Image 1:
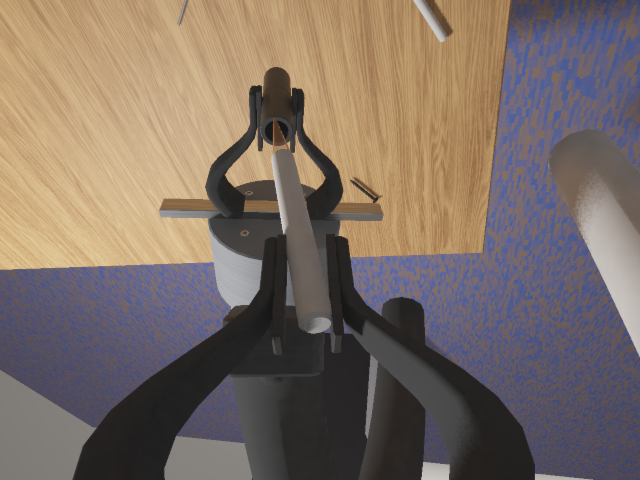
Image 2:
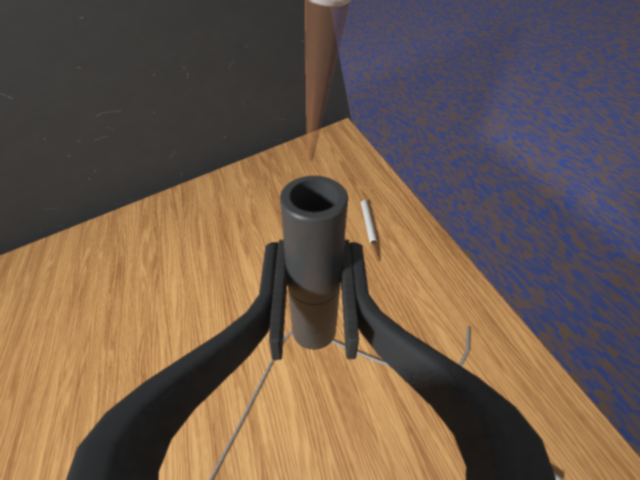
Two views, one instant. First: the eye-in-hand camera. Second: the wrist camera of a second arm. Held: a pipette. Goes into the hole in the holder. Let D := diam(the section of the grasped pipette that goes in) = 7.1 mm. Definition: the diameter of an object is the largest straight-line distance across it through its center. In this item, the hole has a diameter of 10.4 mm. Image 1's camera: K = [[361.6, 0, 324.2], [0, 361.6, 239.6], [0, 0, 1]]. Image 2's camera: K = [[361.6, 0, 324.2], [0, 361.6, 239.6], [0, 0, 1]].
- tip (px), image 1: (274, 120)
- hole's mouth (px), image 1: (276, 131)
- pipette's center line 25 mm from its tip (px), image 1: (281, 151)
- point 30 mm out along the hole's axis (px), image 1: (276, 170)
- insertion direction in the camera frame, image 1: [-0.09, -0.70, 0.70]
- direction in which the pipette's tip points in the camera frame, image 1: [-0.19, -0.69, 0.70]
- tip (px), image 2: (310, 158)
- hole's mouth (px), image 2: (314, 195)
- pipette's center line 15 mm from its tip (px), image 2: (317, 90)
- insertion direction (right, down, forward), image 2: [-0.02, 0.68, 0.74]
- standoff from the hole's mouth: 4.0 mm
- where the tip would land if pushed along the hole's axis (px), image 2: (310, 173)
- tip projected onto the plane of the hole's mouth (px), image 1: (274, 115)
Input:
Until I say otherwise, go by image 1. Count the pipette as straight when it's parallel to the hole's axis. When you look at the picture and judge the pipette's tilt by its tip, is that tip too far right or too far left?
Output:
The tip is too far left.
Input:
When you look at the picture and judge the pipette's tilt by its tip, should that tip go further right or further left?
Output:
The tip should go further right.
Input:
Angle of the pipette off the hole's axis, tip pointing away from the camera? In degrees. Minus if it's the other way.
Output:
1
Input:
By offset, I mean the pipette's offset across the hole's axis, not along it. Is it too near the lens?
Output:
Yes
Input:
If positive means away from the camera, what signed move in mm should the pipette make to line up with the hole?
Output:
+7.4 mm
